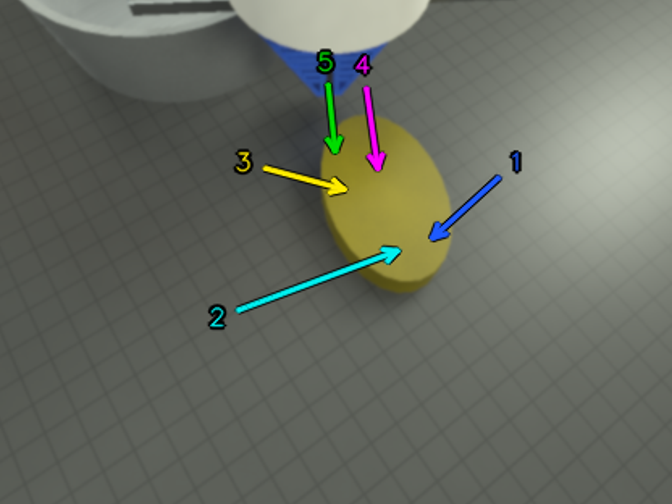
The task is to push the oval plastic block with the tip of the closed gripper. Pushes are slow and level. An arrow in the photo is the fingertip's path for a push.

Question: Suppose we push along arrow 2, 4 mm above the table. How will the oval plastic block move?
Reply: It slides, and turns counterclockwise by about 35° (seen from above).

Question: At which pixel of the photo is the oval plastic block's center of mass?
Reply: (383, 199)

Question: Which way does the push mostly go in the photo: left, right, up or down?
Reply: right

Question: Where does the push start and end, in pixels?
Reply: From (238, 310) to (397, 250)
